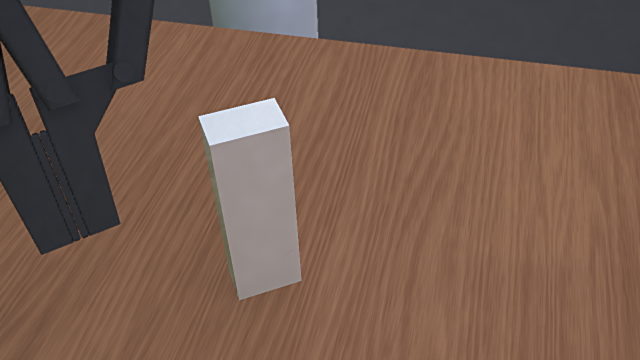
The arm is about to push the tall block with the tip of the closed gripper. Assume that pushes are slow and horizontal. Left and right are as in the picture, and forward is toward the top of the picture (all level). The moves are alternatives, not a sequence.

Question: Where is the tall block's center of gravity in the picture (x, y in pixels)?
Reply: (255, 207)

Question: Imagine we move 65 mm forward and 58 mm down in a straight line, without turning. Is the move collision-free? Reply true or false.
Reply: true

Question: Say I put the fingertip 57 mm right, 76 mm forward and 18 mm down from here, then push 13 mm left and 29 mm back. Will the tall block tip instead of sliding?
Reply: Yes

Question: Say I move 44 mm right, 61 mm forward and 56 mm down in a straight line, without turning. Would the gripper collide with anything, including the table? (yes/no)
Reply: yes

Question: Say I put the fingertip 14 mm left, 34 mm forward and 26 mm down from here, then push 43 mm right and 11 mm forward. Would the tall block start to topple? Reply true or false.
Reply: true
